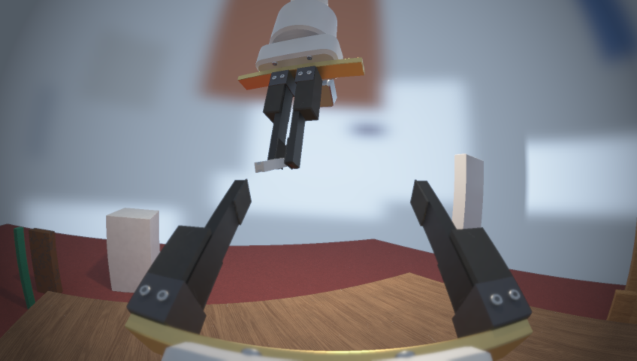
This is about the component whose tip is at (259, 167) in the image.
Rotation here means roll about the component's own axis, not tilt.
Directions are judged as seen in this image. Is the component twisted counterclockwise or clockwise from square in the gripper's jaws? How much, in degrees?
4° counterclockwise
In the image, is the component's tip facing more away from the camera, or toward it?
Toward
